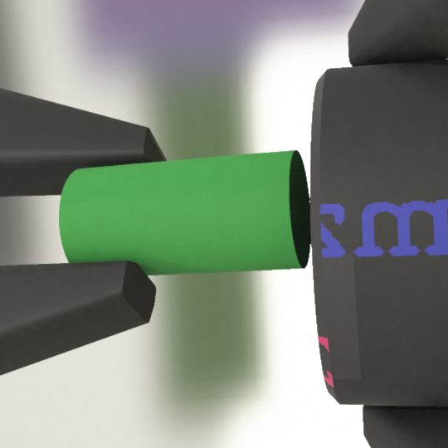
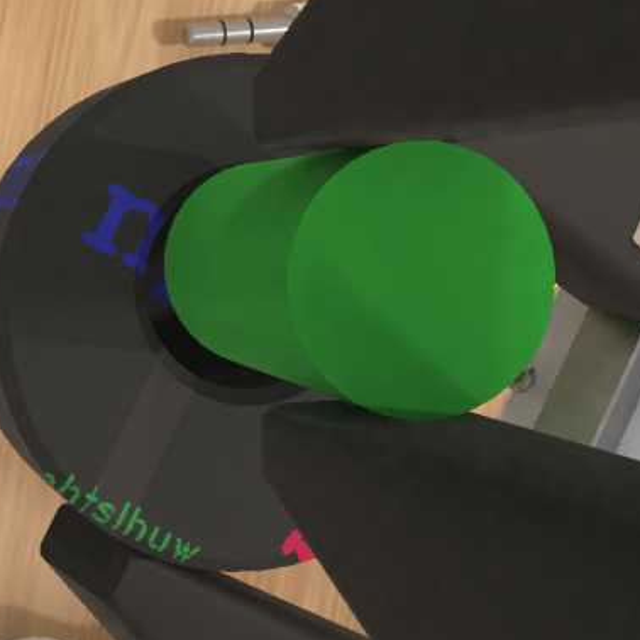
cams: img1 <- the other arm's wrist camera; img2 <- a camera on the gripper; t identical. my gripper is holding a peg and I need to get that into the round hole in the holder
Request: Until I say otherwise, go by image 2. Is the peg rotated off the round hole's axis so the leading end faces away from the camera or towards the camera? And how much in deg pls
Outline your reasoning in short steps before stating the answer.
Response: Leading end at (263, 263)
30 mm back along its center line: (358, 273)
If it were straight, that would be at (377, 273)
The difference has a component of 18.3 px towards the camera
At about 10.26 px/mm, that's 18.3 / 10.26 = 1.8 mm
Its rear end leans asin(1.8 / 30) = 3° that way, so its leading end points away from the camera
=> 3° away
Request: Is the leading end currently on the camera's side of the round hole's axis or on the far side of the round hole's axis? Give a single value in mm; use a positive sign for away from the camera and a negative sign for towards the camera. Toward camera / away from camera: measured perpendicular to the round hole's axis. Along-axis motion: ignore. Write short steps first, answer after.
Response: Image 2: leading end at (263, 263), round hole at (251, 284)
Image 1: leading end at (300, 209), round hole at (327, 219)
Let g be the gap along the axis, d the offset away from image 2's camera, and s the offset downward in image 2
s ≈ -2.4 mm
In image 2 it looks 1.0 mm out along the axis: 0.34 g + 0.94 d + 0.02 s = 1.0
In image 1 it looks 5.0 mm out along the axis: 1.0 g + 0.08 d + 0.03 s = 5.0
Solving: g = 5.1 mm, d = -0.7 mm
=> -0.7
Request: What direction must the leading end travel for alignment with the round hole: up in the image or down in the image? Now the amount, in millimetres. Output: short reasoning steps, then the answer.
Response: Leading end at (263, 263), round hole at (251, 284)
Gap along the axis ≈ 5.2 mm
Pushed straight in, it lands at (248, 262)
Its miss has a component of 21.2 px up in the image
Scale that way ≈ 8.69 px/mm
Offset = 21.2 / 8.69 = 2.4 mm
=> 2.4 mm down
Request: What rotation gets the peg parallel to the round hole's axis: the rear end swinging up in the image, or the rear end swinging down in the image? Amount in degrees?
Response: 0°
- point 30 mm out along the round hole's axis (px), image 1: (174, 224)
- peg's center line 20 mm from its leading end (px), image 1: (201, 215)
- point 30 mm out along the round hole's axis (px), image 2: (358, 297)
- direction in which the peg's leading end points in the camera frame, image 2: [-0.13, 0.00, 0.99]
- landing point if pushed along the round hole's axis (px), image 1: (328, 208)
